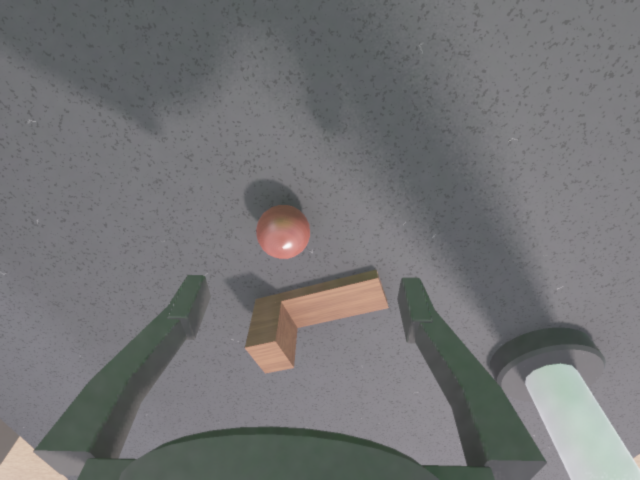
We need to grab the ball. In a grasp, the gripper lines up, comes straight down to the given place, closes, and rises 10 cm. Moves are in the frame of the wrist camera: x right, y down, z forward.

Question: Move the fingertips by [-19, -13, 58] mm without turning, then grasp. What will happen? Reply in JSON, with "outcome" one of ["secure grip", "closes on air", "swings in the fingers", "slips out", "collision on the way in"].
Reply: {"outcome": "slips out"}

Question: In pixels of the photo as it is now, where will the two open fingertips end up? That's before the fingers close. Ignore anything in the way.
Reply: [208, 253] and [346, 255]

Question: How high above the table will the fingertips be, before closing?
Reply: 29 mm
